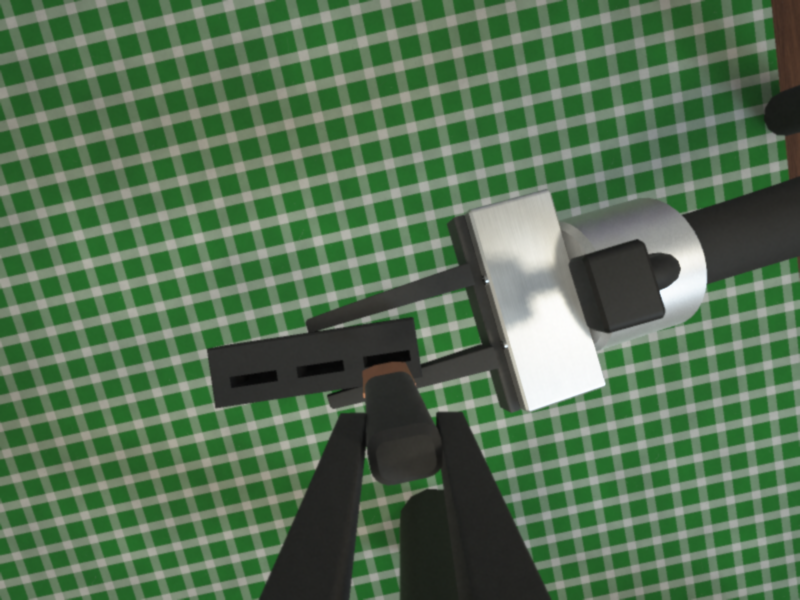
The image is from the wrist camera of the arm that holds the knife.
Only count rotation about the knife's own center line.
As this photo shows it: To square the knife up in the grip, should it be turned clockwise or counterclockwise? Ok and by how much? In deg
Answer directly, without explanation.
Clockwise, 10 degrees

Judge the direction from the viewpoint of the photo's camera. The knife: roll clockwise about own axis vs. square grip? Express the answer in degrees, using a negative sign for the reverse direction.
-10
